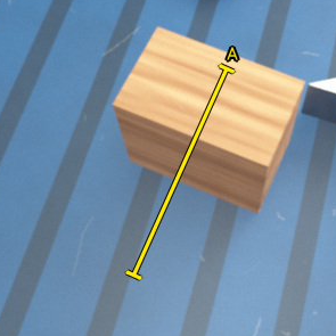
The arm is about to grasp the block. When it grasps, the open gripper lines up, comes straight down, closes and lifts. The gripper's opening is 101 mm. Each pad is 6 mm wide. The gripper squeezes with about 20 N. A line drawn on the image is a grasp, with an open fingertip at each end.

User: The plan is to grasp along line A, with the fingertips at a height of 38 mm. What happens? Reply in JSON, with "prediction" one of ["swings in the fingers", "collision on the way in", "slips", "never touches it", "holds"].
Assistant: {"prediction": "holds"}
